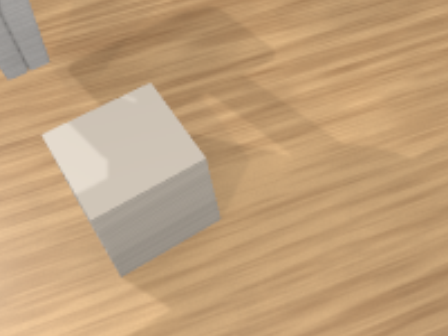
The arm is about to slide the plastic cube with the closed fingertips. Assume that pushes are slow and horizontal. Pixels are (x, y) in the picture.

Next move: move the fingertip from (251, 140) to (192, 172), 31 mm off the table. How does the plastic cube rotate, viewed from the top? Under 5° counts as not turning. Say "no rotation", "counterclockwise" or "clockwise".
clockwise

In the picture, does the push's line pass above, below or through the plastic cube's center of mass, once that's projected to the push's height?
Below it

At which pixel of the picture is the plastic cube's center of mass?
(136, 179)
